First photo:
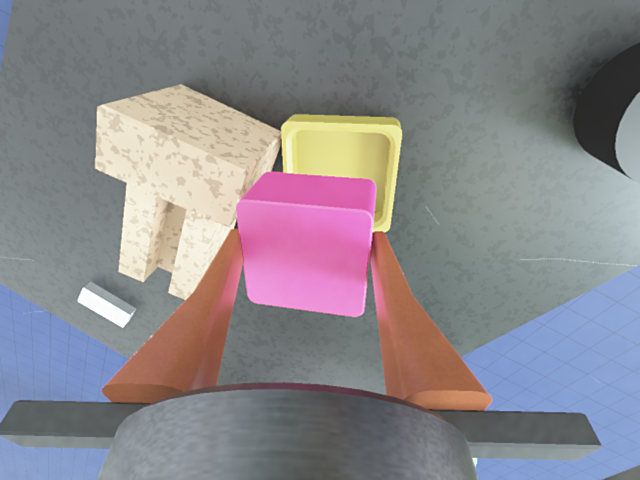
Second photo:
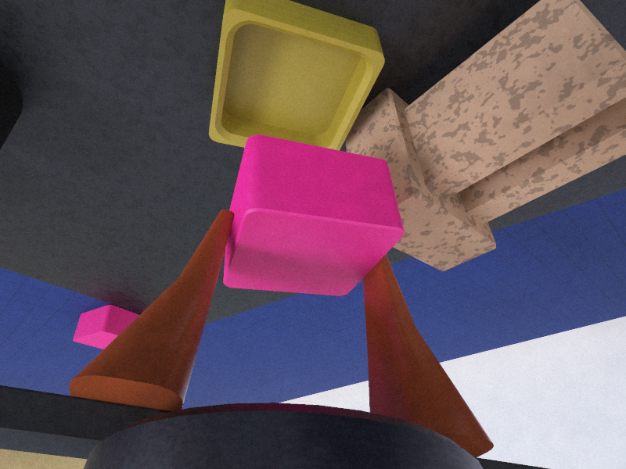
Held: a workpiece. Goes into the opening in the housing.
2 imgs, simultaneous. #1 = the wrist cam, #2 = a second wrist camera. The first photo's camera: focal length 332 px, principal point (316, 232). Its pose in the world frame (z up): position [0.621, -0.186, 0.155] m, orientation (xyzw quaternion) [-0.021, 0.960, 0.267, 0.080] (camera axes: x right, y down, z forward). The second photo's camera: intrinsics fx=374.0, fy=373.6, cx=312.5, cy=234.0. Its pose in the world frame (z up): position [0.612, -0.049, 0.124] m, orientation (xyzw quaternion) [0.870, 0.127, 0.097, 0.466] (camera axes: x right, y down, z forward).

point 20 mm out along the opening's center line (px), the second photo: (290, 142)
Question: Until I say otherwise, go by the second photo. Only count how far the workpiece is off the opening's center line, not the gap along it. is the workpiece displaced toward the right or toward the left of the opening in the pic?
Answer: toward the right
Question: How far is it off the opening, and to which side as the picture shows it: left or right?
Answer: 3.0 mm to the right
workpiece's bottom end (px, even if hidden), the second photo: (302, 193)
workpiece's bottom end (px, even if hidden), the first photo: (317, 225)
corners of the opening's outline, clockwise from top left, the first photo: (289, 130), (392, 134), (382, 225), (293, 219)
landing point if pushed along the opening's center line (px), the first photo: (331, 181)
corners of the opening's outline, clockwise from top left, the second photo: (236, 22), (372, 62), (326, 157), (218, 135)
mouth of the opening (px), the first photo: (338, 180)
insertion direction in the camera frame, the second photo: [-0.05, -0.84, 0.55]
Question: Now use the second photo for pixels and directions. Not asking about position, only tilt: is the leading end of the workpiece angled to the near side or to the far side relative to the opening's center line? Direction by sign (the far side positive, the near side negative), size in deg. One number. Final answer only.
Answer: 0
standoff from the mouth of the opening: 40.8 mm
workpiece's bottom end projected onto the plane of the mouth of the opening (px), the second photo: (298, 102)
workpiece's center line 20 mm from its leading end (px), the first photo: (304, 258)
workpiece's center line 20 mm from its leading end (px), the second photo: (306, 253)
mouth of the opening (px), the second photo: (289, 101)
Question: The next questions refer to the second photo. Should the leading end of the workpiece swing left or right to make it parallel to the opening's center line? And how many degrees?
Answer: right, 1 degree
